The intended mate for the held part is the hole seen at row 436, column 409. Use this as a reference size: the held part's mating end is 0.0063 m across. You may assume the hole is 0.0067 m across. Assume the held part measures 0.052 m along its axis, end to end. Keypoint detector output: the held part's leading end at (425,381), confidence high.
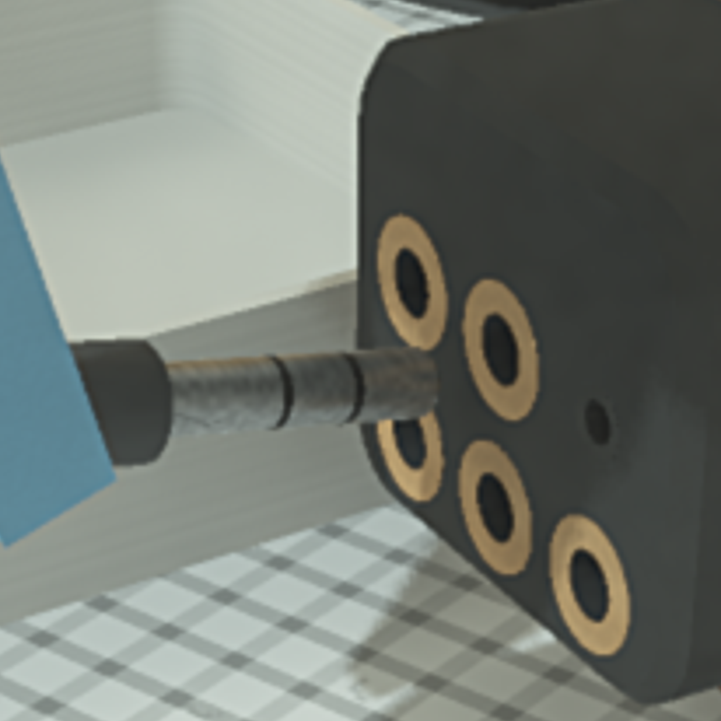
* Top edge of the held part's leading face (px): (422,357)
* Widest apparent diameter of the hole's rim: 71 px
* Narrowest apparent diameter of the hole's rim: 31 px
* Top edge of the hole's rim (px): (400,402)
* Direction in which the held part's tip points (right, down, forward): [0.81, -0.12, 0.58]
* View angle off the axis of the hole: 63.6 degrees
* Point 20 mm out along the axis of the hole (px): (218,484)
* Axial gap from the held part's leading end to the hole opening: 3.6 mm
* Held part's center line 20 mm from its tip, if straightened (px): (224,430)
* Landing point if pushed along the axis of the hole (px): (460,373)
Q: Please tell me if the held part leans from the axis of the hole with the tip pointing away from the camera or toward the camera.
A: Away
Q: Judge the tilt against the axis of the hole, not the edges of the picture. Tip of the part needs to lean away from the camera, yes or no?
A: No
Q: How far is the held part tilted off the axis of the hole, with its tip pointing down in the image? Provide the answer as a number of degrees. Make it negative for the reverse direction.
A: 7.6
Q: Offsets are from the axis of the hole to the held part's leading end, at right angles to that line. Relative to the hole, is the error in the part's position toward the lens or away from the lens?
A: Toward the lens
